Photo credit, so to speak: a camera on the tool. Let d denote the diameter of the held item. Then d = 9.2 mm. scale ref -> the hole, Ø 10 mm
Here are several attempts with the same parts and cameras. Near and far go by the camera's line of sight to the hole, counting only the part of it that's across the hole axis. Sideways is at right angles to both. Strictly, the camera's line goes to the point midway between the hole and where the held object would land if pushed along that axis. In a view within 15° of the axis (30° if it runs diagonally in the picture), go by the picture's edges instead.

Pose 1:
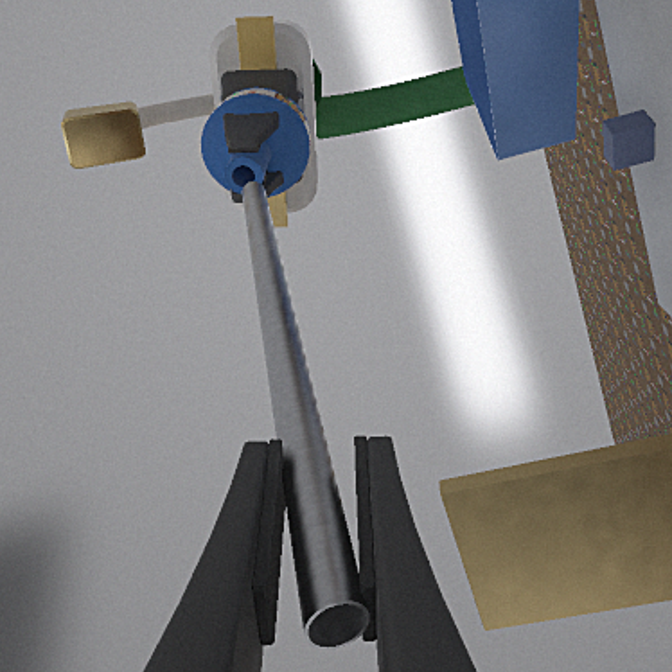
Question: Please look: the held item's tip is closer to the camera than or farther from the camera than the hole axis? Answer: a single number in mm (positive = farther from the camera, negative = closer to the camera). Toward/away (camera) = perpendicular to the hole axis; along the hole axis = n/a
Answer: -3

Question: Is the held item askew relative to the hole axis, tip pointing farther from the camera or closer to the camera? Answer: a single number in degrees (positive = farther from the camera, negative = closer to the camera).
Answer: 4.8

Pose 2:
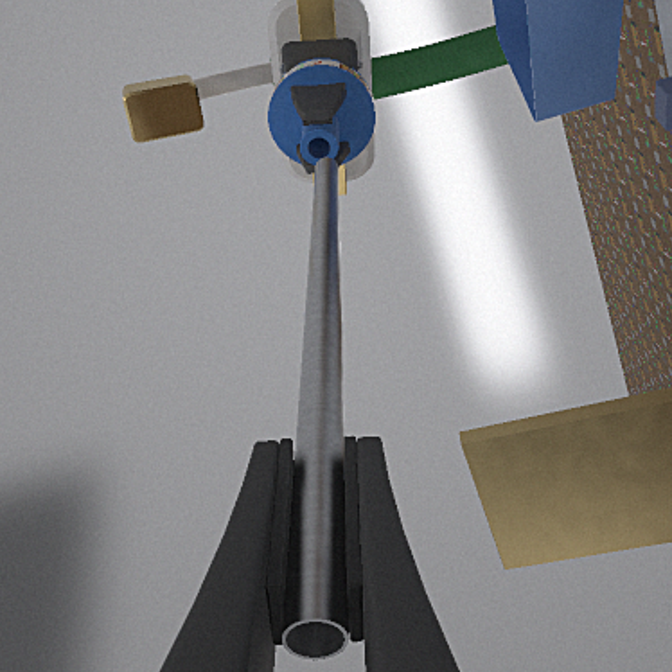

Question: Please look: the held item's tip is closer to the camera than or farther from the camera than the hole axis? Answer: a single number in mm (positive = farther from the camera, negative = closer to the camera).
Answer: -1

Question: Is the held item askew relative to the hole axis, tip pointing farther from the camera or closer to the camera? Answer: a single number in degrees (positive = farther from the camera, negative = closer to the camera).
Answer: 0.1

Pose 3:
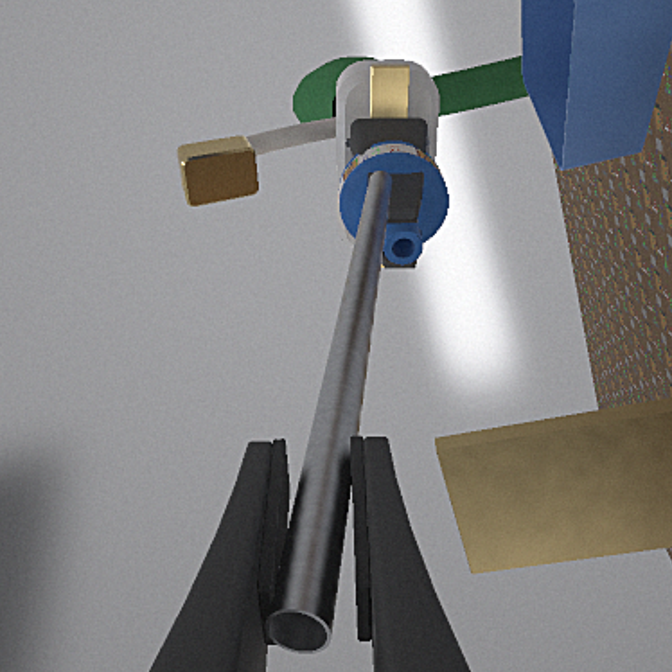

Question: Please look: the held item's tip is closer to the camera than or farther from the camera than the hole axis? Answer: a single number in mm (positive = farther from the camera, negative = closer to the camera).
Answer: -35

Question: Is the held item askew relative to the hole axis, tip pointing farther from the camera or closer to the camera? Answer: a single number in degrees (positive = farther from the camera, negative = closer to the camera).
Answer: 4.7

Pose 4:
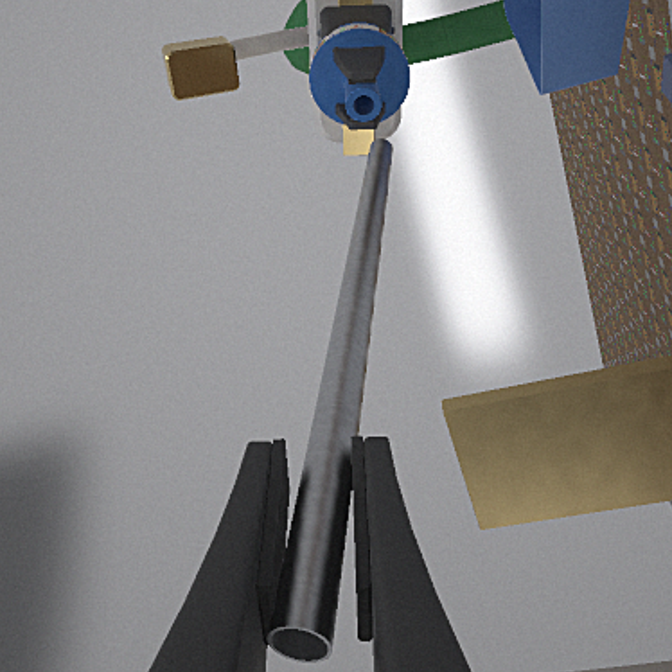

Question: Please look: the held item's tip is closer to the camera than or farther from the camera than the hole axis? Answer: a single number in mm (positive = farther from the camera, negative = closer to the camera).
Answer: 1
